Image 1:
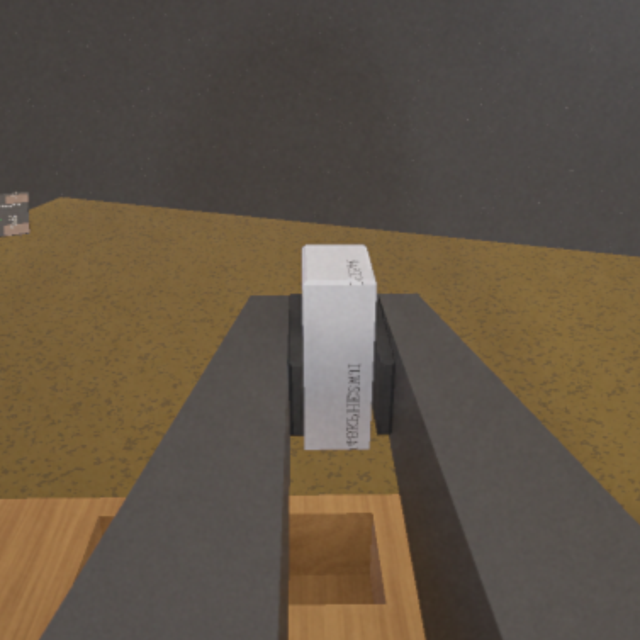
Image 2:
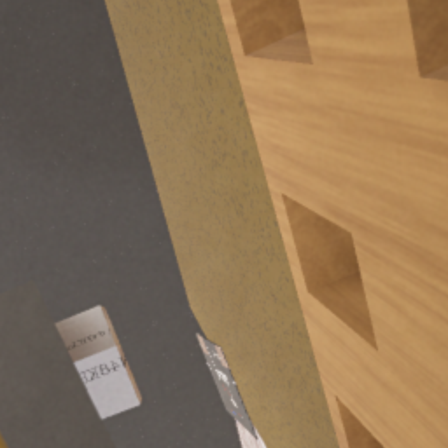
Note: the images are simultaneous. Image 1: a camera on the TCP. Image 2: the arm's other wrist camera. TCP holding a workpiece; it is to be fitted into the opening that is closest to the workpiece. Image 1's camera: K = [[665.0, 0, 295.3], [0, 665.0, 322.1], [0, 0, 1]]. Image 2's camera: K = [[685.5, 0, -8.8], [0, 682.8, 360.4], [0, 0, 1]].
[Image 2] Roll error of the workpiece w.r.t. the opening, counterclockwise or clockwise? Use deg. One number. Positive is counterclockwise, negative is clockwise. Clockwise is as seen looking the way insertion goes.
0
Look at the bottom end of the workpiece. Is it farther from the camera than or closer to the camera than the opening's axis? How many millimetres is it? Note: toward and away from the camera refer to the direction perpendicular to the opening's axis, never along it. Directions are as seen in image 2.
1.1 mm closer
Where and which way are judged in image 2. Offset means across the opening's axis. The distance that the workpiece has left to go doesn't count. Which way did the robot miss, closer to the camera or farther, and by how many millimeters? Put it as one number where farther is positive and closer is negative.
-1.1 mm
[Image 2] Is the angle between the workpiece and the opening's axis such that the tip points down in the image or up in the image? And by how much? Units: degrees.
0°
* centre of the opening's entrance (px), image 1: [332, 555]
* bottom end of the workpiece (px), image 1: [334, 424]
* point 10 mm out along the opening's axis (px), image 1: [332, 512]
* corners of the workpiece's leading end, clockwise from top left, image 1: [306, 401], [357, 400], [365, 449], [308, 450]
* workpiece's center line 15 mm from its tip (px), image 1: [335, 340]
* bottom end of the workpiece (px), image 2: [122, 351]
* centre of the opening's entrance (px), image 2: [326, 266]
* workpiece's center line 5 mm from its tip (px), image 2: [89, 364]
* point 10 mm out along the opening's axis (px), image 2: [253, 295]
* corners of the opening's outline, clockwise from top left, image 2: [281, 192], [351, 233], [378, 351], [307, 291]
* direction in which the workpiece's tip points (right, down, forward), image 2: [0.91, -0.37, -0.18]
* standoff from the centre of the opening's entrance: 29.3 mm
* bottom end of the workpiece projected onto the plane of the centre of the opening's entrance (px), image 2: [330, 269]
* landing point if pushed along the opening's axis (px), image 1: [332, 560]
